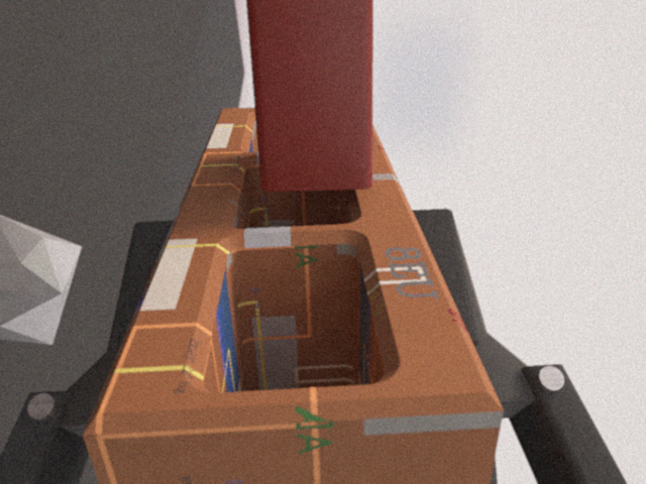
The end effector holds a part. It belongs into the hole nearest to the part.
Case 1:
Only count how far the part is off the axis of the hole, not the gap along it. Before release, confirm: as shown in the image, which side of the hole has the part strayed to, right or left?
Right

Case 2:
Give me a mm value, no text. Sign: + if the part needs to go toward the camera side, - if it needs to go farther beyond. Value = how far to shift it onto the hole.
5

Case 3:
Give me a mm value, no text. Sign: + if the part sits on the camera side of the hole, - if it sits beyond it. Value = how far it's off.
-5

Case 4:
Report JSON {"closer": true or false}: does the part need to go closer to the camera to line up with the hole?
{"closer": true}

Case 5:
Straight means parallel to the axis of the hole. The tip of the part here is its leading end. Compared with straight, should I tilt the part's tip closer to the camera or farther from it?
Farther from the camera.
